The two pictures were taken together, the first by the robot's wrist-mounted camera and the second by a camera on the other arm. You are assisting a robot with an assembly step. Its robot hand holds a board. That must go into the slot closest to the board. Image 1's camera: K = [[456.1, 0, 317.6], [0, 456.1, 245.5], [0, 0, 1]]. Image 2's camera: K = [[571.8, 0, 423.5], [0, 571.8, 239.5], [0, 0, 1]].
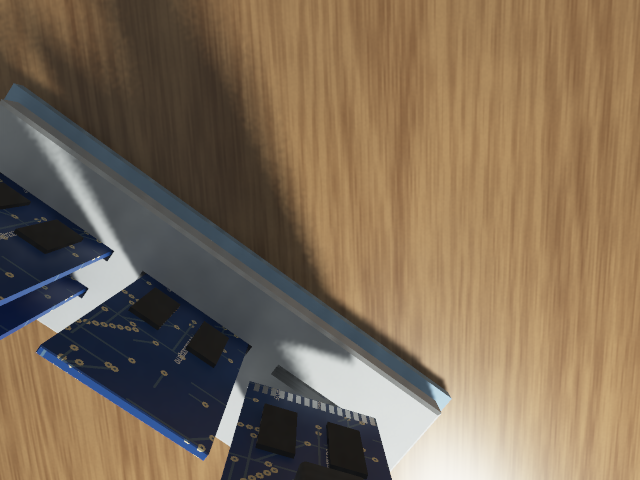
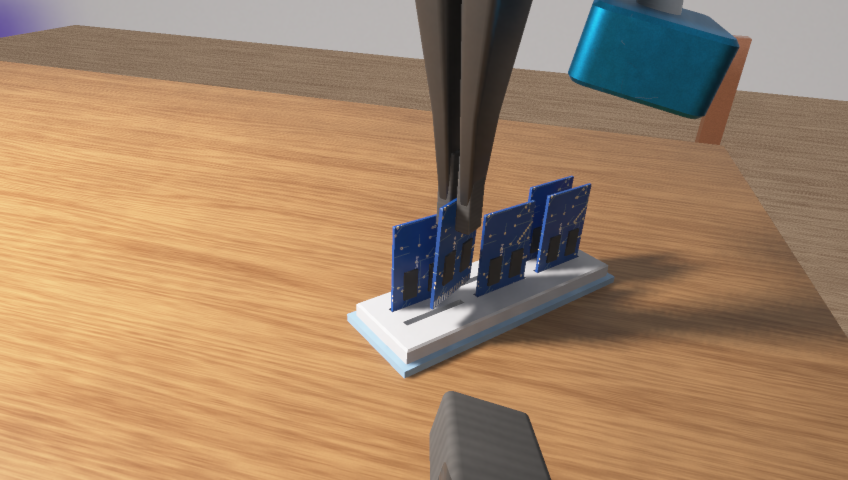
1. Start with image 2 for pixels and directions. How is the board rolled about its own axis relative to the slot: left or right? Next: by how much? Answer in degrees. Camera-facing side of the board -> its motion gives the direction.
right, 19 deg

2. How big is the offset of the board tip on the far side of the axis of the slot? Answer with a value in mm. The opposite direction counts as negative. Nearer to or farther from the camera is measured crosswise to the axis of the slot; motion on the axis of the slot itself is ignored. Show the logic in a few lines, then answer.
Image 2: tip at (450, 293), slot at (434, 312)
Image 1: tip at (312, 402), slot at (325, 404)
Let g be the gap along the axis, d the offset away from image 2's camera, and s the offset to the right in image 2
s ≈ 6.7 mm
In image 2 it looks 8.9 mm out along the axis: 0.81 g + 0.58 d - 0.01 s = 8.9
In image 1 it looks -3.2 mm across the axis (right is positive): -0.98 d - 0.18 s = -3.2
Solving: g = 9.6 mm, d = 2.0 mm
Final answer: 2.0

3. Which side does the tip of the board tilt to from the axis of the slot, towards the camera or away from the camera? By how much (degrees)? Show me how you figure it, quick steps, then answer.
Tip at (450, 293)
30 mm back along its center line: (457, 235)
If it were straight, that would be at (455, 234)
The difference has a component of 0.6 px towards the camera
At about 1.1 px/mm, that's 0.6 / 1.1 = 0.5 mm
Its rear end leans asin(0.5 / 30) = 1° that way, so its tip points away from the camera
Final answer: away, 1 deg
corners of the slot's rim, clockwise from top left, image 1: (278, 364), (379, 434), (371, 443), (270, 374)
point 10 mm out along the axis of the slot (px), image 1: (326, 426)
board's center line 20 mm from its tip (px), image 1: (312, 453)
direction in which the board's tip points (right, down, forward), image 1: [-0.02, -0.15, 0.99]
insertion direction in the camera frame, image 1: [-0.01, -0.19, 0.98]
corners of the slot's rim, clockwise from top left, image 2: (402, 321), (459, 299), (464, 302), (406, 325)
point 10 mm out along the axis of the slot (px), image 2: (435, 293)
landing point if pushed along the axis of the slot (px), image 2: (449, 310)
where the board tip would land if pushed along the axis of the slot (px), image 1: (312, 382)

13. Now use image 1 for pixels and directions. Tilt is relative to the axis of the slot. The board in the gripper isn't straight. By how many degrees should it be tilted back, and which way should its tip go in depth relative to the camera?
2°, tip toward the camera

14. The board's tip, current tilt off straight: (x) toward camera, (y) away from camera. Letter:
y
